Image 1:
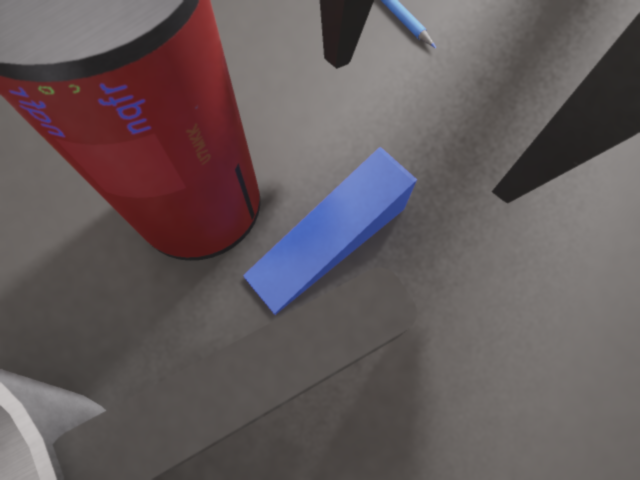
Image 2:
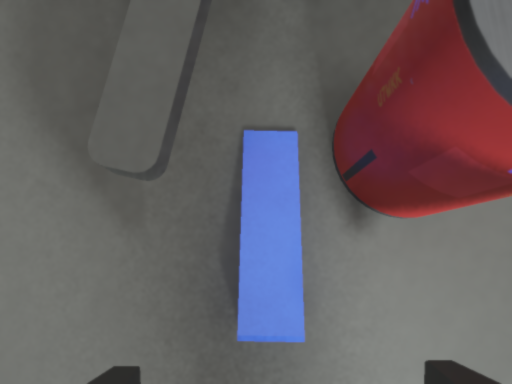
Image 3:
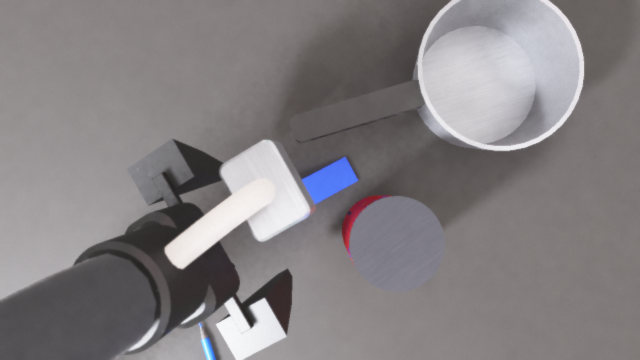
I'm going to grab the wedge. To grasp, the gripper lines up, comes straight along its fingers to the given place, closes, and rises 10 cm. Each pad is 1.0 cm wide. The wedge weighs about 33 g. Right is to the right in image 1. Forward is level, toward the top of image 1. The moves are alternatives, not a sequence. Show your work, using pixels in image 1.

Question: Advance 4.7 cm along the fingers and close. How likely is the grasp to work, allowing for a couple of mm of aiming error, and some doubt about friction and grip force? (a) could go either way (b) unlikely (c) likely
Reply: Open fingertips: (322, 141) and (443, 249)
Their height above the table: 0.5 cm
Way in: clear.
The fingers overlap it by 2.5 cm from their tips.
Width at the pads: 2.4 cm
Once gripped, the pads press on it head-on.
Weight: about 33 g
Center of mass: (346, 219)
The pads can hold that.
Answer: c

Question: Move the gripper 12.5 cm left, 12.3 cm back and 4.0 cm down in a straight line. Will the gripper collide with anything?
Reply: Path of the gripper's tip: (413, 122) to (110, 430)
Height above the table: 5.1 cm to 1.1 cm
After 5.4 cm, a finger hits the can at (243, 137).
Answer: Yes.

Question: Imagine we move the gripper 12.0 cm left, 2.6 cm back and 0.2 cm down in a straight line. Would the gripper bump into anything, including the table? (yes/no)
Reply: Path of the gripper's tip: (413, 122) to (129, 175)
Height above the table: 5.1 cm to 4.8 cm
After 6.1 cm, a finger hits the can at (204, 89).
Answer: yes
